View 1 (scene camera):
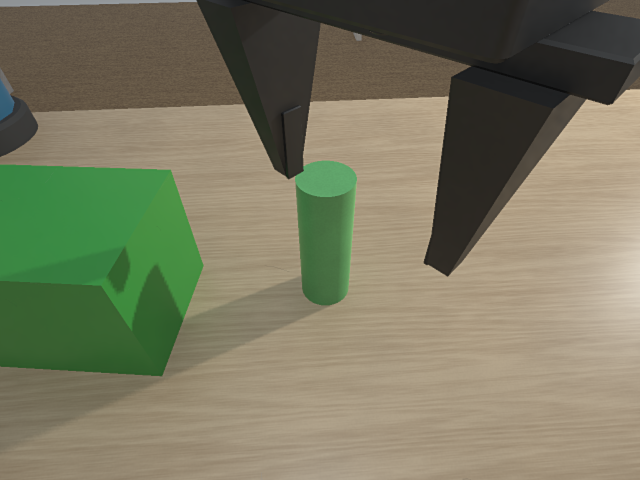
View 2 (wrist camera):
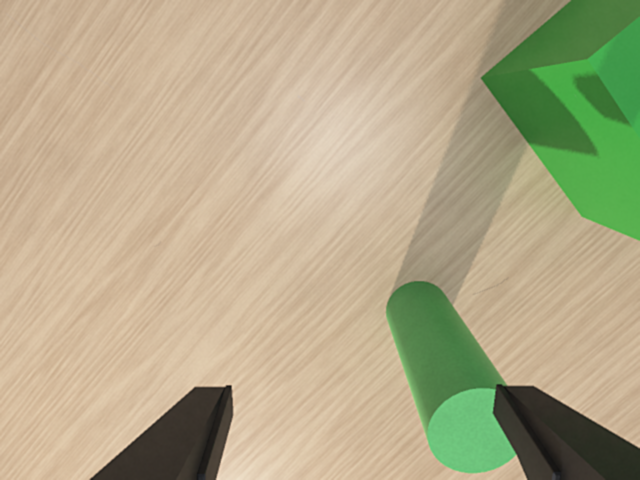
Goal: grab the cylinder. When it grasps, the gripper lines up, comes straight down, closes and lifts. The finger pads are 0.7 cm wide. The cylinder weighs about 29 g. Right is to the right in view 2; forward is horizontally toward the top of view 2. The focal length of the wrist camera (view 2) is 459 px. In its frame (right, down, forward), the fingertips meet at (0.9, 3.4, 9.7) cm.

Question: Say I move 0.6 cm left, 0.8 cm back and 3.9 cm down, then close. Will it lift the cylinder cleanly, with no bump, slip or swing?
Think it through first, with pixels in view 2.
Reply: Open fingertips: (237, 340) and (422, 340)
Their height above the table: 4.0 cm
Way in: a finger hits the cylinder at (453, 411).
Answer: No
